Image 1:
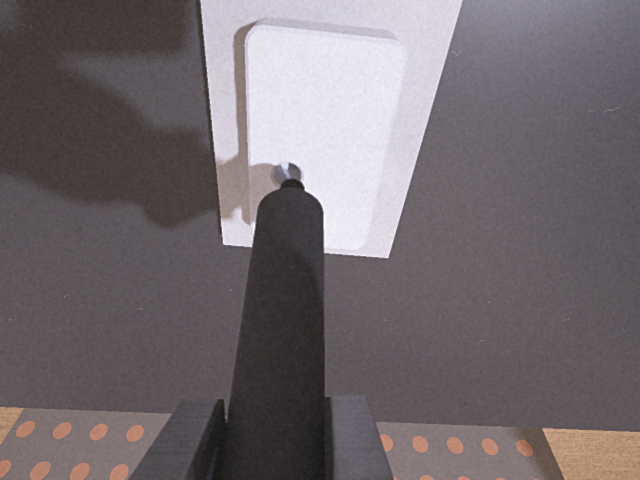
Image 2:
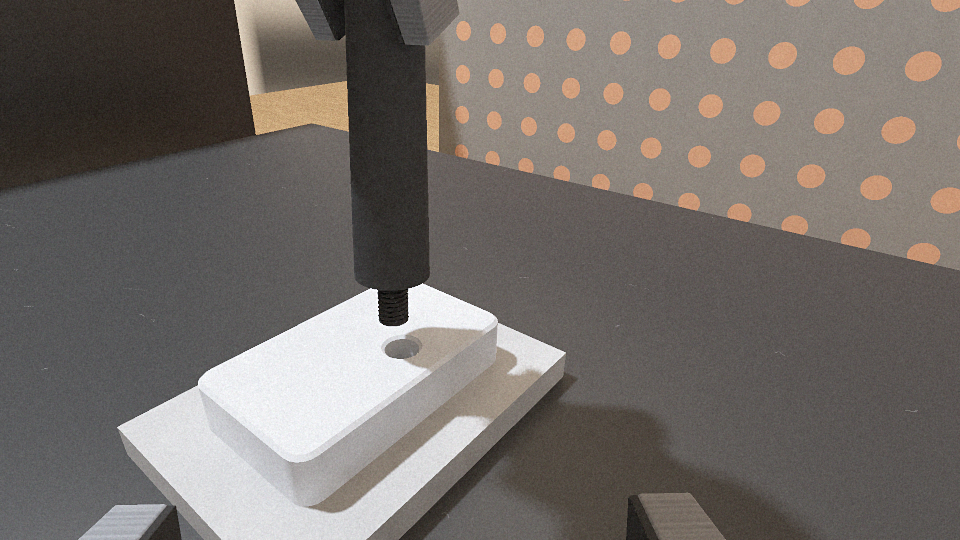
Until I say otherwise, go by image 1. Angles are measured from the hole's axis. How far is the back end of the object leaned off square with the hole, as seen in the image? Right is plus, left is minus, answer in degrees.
2°

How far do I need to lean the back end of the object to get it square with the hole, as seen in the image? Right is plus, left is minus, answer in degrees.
-2°

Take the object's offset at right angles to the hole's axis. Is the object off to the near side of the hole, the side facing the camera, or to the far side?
near

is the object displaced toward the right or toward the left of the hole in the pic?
toward the right

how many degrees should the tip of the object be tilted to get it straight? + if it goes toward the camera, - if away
-3°

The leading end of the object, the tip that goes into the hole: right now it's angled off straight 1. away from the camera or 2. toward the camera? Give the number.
2

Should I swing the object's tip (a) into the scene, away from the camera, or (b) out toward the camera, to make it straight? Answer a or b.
a
